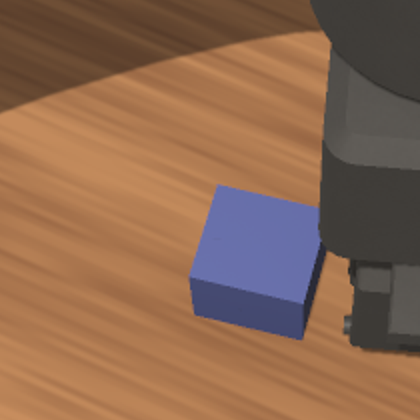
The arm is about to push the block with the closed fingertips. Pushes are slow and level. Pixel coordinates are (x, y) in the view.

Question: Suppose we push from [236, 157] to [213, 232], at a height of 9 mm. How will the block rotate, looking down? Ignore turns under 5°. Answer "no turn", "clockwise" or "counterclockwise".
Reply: counterclockwise

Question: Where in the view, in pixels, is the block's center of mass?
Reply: [260, 263]
